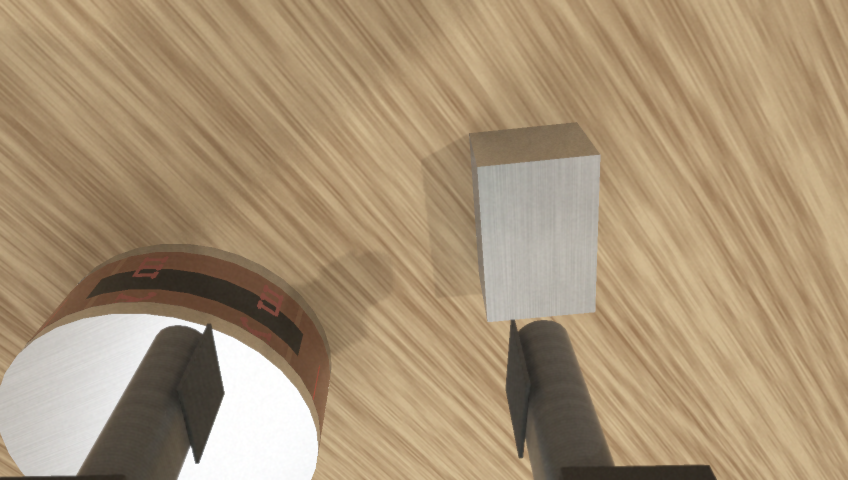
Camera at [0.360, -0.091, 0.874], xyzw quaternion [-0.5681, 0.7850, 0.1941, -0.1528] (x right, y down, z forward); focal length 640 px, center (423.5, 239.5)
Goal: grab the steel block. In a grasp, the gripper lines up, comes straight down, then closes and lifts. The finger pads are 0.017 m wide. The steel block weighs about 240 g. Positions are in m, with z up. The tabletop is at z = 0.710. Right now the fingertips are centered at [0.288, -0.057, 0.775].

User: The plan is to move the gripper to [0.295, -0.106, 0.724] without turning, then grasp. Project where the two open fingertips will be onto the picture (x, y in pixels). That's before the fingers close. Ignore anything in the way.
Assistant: [438, 156] and [662, 154]

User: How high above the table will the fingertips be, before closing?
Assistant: 0.014 m

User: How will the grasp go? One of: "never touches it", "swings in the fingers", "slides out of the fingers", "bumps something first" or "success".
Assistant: success

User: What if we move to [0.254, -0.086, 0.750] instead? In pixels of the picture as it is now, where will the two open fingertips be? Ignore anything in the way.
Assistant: [414, 366] and [640, 363]

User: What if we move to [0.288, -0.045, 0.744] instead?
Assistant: [207, 287] and [442, 284]

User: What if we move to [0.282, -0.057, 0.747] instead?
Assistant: [262, 302] and [498, 299]

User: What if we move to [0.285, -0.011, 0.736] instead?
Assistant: [101, 317] and [318, 314]

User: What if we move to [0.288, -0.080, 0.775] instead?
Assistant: [331, 327] and [627, 323]

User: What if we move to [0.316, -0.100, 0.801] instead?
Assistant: [369, 240] and [802, 235]
